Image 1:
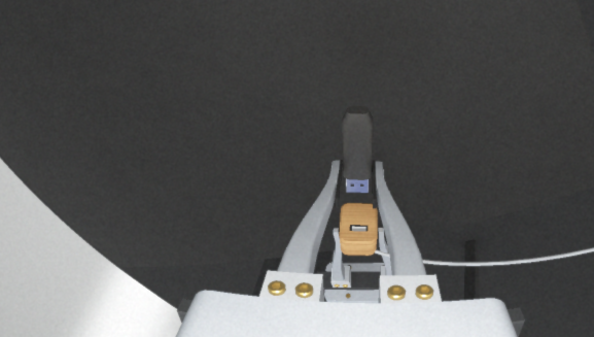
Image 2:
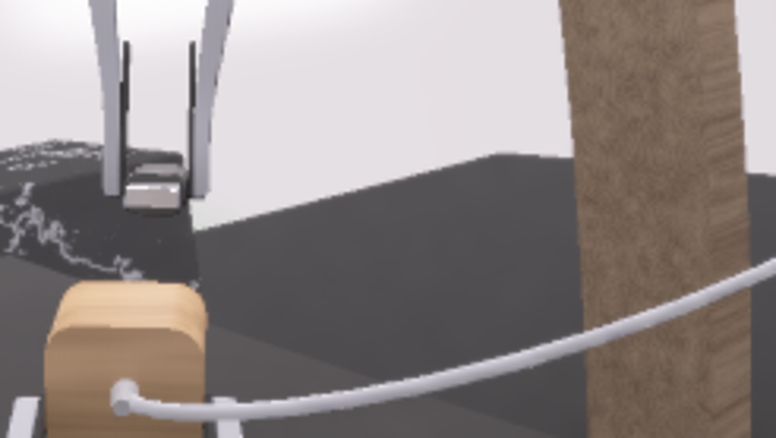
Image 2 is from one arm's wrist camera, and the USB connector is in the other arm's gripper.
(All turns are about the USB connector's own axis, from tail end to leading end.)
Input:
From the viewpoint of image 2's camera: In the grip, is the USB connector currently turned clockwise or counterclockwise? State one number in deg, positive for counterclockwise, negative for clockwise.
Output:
0

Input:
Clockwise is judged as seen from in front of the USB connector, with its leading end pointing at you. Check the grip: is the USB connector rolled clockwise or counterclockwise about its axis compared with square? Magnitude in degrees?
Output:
0°
